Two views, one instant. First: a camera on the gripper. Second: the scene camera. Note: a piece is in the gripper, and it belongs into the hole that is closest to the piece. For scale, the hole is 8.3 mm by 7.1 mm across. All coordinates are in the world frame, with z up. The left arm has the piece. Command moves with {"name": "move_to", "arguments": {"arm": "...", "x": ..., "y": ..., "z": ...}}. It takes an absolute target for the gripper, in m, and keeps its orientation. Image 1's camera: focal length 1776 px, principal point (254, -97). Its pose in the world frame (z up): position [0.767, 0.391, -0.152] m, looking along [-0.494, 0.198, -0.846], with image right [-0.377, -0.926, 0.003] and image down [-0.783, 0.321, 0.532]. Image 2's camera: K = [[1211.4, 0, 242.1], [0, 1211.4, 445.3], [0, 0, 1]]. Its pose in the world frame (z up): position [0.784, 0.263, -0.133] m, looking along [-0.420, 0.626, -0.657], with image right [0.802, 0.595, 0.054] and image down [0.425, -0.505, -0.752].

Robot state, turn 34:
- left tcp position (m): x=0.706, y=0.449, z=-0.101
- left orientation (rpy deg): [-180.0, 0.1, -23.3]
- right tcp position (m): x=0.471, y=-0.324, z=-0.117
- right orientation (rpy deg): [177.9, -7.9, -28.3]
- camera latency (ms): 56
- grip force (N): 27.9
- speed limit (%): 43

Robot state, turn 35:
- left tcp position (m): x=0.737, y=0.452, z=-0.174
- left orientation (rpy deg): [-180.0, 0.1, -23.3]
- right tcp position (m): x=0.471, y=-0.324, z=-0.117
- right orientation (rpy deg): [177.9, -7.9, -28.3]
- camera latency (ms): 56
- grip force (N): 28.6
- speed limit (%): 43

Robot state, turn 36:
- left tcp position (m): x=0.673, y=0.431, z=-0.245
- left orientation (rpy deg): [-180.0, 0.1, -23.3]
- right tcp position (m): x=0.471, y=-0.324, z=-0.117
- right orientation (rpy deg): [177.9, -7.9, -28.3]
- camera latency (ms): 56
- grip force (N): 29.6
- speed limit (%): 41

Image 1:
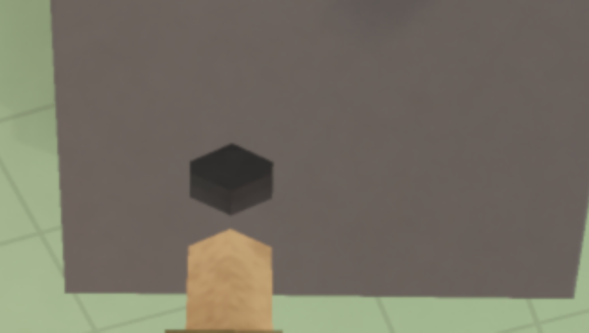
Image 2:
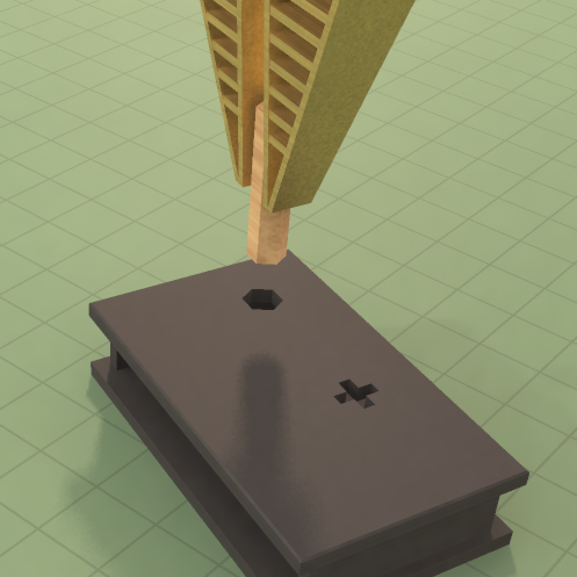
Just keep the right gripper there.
{"name": "move_to", "arguments": {"arm": "right", "x": 0.471, "y": -0.324, "z": -0.117}}
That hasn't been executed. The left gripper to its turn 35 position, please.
{"name": "move_to", "arguments": {"arm": "left", "x": 0.737, "y": 0.452, "z": -0.174}}
